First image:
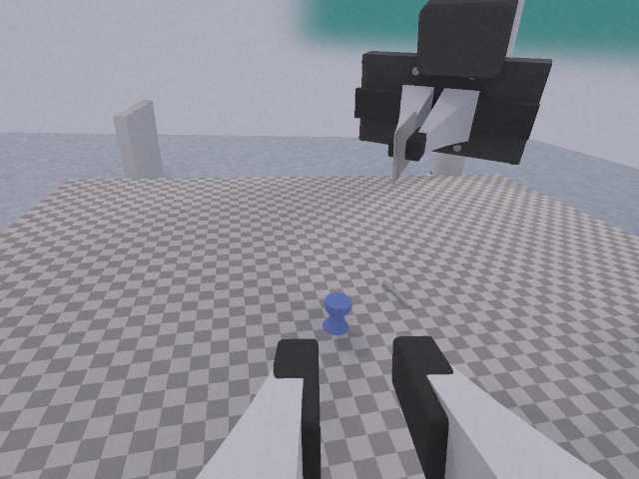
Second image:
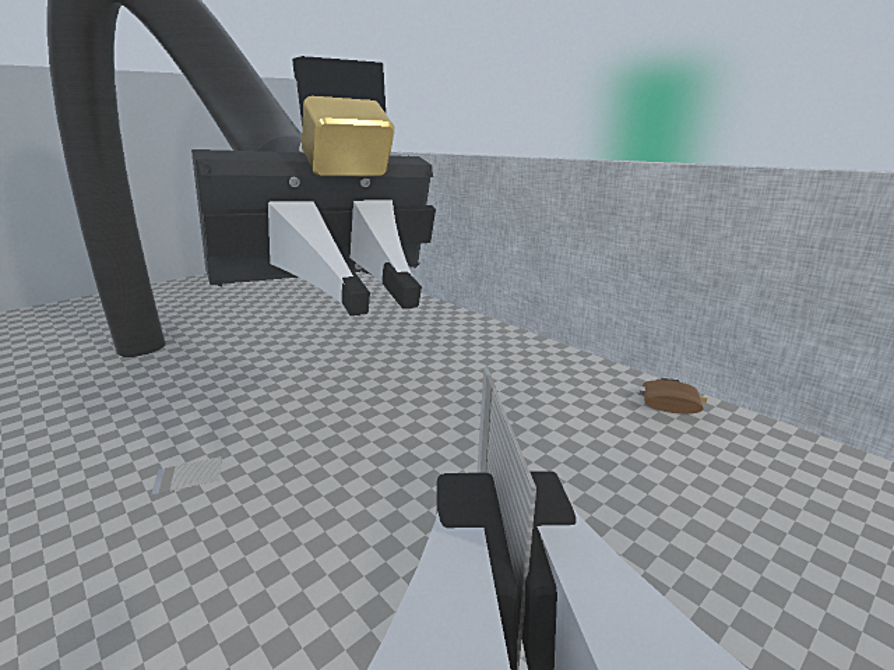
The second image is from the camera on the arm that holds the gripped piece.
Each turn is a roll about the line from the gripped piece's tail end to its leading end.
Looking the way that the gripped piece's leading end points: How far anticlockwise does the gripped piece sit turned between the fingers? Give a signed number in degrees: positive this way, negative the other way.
-4
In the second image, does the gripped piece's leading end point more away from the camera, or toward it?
away
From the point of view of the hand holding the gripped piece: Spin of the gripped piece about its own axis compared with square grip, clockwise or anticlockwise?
clockwise
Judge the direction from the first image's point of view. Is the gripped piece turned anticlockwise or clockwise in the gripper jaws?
anticlockwise
